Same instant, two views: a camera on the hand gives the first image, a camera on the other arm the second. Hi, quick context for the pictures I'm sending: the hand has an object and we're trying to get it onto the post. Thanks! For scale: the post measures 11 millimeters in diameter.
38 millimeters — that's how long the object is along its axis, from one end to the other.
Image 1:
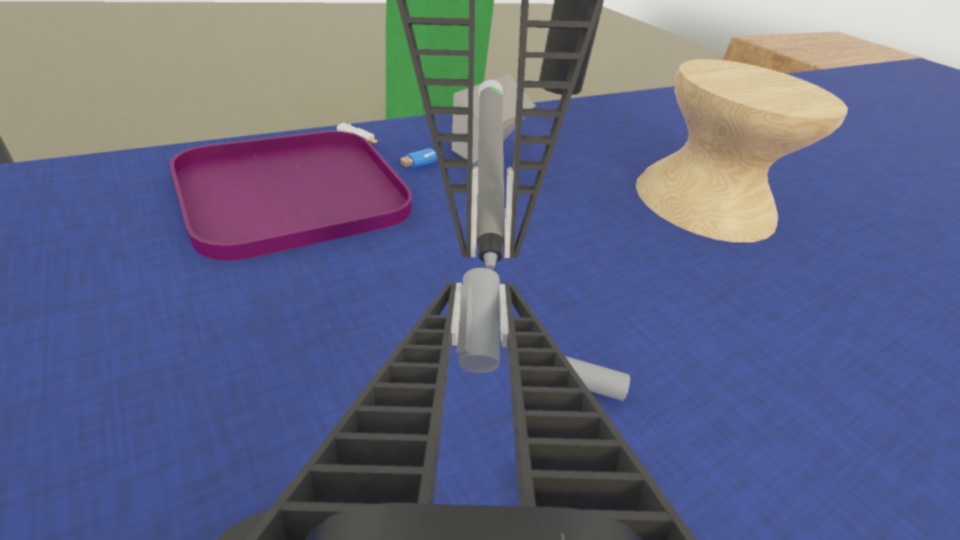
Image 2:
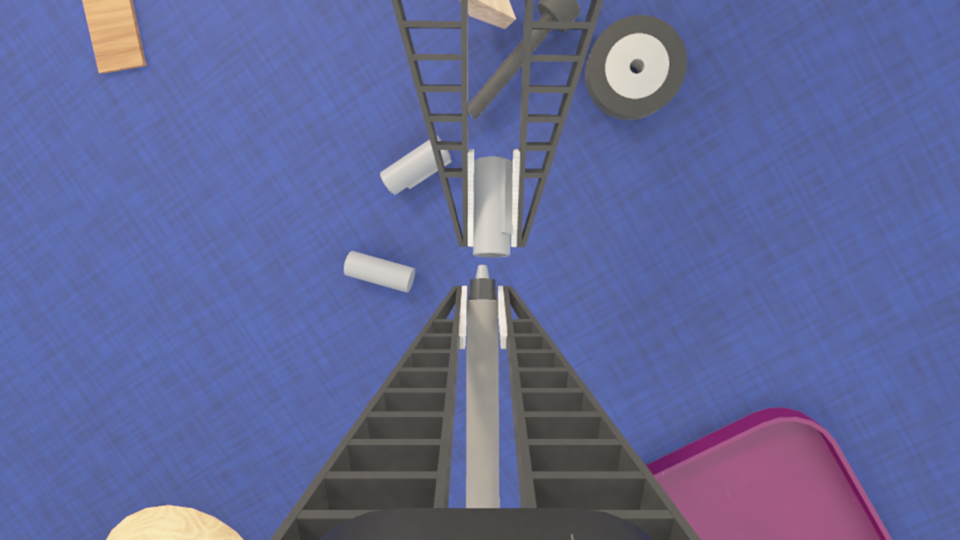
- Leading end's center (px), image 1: (481, 278)
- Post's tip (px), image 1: (490, 267)
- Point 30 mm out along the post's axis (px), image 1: (490, 334)
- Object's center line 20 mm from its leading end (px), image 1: (480, 321)
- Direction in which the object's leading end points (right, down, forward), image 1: [0.02, -0.80, 0.59]
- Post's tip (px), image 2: (482, 265)
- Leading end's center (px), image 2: (491, 255)
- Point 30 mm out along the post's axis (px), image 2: (482, 191)
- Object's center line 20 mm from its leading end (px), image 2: (491, 205)
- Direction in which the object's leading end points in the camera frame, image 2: [-0.01, 1.00, -0.09]
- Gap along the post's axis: 4.3 mm
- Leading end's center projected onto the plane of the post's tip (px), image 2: (491, 266)
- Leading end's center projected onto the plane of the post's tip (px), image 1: (481, 269)
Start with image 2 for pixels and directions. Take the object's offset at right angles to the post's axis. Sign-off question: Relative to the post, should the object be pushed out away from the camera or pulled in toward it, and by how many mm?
In toward the camera, 1.5 mm
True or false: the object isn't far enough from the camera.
False
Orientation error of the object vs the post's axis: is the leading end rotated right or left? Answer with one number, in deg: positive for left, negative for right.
1
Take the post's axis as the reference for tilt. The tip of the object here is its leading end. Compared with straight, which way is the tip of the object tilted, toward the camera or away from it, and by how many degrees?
Away from the camera, 2°
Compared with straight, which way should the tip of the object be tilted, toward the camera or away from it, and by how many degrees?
Toward the camera, 2°
